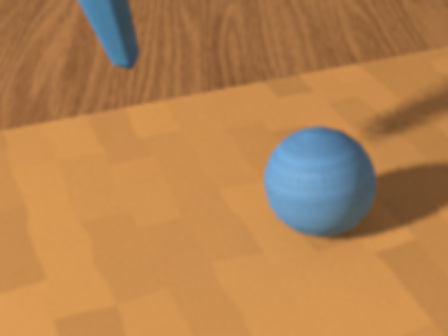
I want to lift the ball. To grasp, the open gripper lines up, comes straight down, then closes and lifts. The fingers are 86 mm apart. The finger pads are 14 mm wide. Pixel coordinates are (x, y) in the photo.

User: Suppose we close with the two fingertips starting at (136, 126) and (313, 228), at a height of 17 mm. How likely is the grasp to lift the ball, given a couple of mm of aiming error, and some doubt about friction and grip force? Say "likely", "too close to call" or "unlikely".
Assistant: unlikely
